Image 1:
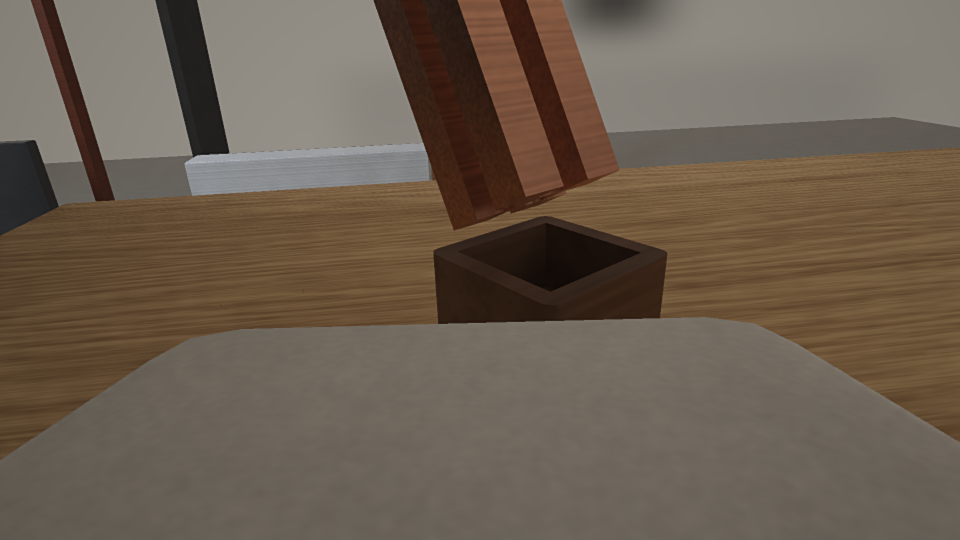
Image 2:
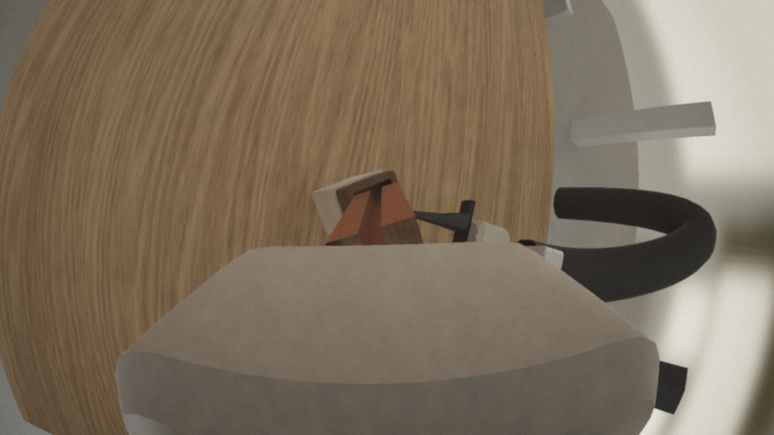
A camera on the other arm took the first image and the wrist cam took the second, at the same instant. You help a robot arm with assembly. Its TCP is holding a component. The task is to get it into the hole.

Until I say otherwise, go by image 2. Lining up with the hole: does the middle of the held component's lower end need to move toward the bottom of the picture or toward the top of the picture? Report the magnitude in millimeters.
Up, 2.4 mm

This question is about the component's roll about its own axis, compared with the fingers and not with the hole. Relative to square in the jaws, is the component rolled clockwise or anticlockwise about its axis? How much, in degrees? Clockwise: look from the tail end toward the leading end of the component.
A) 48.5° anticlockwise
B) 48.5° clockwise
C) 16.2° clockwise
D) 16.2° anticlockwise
D

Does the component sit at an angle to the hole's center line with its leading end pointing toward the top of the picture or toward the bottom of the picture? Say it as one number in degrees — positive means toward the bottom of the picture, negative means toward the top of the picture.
-10.9

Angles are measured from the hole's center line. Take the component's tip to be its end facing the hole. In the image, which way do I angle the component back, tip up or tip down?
Tip down

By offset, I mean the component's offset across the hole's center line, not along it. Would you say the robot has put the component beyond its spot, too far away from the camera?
No

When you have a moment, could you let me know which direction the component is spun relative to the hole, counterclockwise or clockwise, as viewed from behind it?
Clockwise

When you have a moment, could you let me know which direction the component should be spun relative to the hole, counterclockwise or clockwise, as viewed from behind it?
Counterclockwise

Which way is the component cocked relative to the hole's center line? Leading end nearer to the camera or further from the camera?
Further

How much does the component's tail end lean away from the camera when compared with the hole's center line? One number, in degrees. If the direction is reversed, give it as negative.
-26.1
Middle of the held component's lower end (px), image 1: (534, 201)
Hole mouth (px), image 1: (547, 251)
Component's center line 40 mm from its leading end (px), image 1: (479, 44)
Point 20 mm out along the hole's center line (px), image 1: (549, 171)
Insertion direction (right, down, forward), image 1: [0.03, 0.92, 0.40]
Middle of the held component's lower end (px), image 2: (382, 209)
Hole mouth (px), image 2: (379, 205)
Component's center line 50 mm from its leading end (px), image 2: (383, 228)
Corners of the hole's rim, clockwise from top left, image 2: (353, 193), (390, 178), (403, 217), (368, 234)
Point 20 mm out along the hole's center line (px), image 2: (392, 206)
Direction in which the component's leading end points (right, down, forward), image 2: [-0.02, -0.22, 0.97]
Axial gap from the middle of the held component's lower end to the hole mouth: 12.2 mm
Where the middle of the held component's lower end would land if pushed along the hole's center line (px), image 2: (375, 209)
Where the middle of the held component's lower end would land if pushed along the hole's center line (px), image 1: (533, 248)

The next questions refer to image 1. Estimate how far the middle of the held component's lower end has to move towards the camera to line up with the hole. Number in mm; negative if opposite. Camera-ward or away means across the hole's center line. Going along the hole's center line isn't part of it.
2.3
